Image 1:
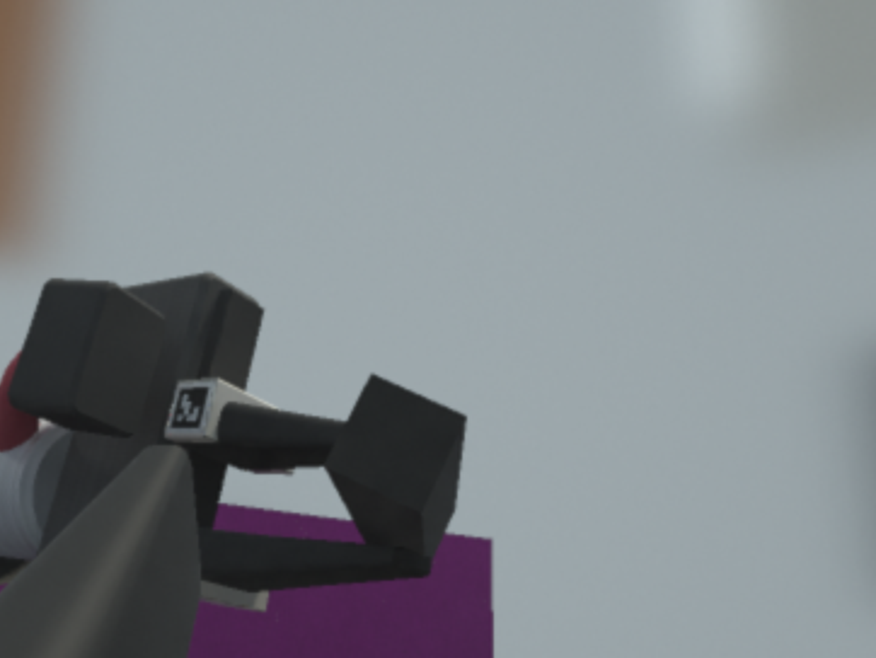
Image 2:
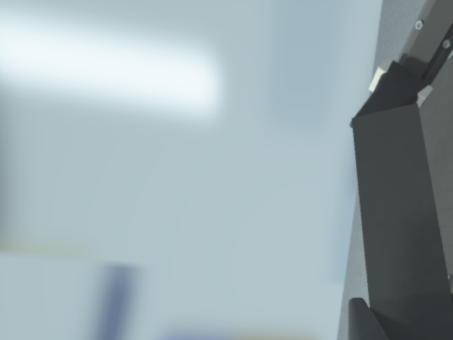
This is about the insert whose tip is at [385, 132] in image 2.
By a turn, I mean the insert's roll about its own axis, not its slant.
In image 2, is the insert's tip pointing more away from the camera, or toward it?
away
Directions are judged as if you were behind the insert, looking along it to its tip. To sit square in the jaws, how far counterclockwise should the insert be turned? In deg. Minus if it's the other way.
-16.5
